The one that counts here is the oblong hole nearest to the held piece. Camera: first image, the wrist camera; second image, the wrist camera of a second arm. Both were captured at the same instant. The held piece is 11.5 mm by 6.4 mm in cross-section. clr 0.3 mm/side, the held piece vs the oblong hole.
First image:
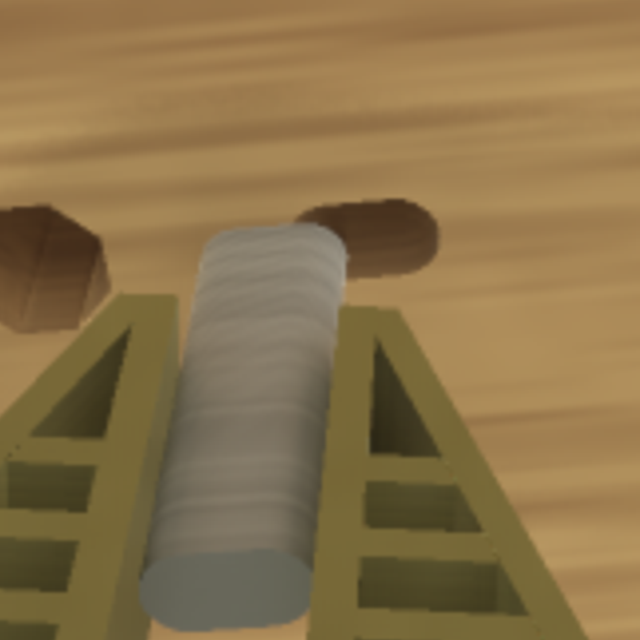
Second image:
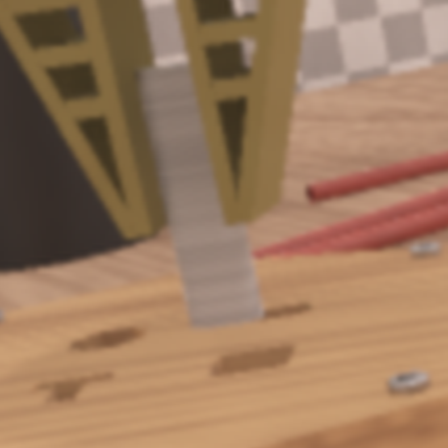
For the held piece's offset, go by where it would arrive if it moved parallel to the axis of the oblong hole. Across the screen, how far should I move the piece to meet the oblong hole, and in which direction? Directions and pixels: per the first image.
6.8 mm to the right

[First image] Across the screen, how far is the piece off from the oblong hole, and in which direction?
6.8 mm to the left

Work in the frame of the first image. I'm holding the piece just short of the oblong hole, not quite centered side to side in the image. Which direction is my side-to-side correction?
Rightward.

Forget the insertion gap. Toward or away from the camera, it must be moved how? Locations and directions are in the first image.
Toward the camera

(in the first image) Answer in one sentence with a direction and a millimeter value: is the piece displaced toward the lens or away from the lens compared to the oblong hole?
It is displaced 2.7 mm away from the lens.

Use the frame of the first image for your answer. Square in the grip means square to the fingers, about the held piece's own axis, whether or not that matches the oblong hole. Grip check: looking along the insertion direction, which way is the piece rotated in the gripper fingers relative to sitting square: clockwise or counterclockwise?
Counterclockwise
